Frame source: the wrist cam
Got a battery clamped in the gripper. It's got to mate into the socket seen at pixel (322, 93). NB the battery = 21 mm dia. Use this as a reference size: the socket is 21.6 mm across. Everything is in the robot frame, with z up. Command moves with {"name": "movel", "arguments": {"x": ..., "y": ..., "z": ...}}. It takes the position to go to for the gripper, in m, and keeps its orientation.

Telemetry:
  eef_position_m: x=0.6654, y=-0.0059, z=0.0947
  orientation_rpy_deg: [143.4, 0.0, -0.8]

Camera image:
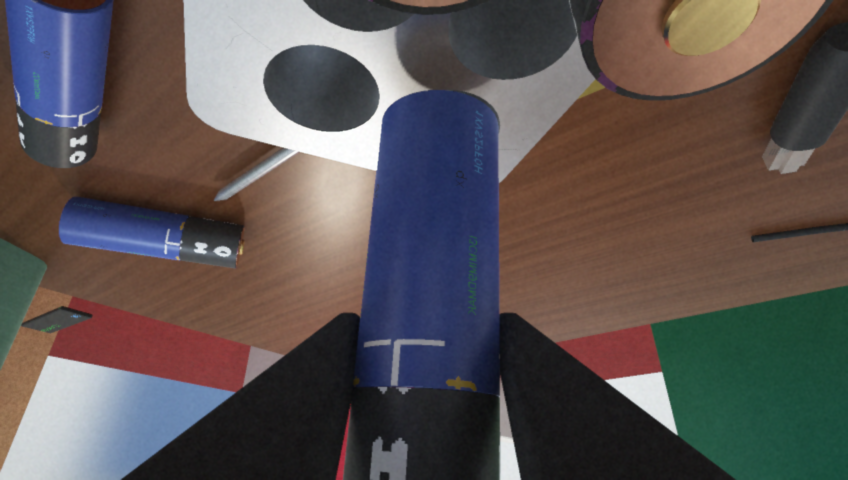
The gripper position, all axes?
x=0.6654, y=-0.0059, z=0.0947

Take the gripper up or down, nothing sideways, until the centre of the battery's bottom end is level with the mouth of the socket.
{"name": "movel", "arguments": {"x": 0.6654, "y": -0.0059, "z": 0.0864}}

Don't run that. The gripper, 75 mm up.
{"name": "movel", "arguments": {"x": 0.6654, "y": -0.0059, "z": 0.1697}}
